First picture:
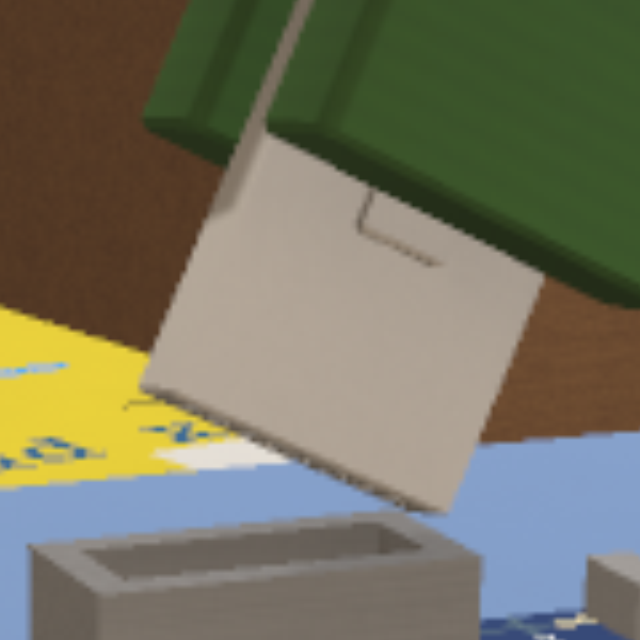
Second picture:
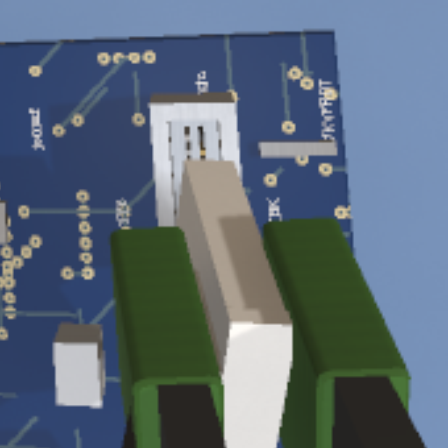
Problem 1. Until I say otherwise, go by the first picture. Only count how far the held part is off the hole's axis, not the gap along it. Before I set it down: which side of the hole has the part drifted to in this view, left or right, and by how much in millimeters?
Right, 2.1 millimeters
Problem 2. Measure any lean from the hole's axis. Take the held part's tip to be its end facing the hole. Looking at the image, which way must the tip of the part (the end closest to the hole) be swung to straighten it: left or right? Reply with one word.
right
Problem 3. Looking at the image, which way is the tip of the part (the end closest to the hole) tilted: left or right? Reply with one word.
left
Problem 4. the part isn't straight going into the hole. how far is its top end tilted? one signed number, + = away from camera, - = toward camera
+19°
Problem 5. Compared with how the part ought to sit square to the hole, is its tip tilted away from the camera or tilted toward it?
Toward it
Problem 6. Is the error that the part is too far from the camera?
Yes
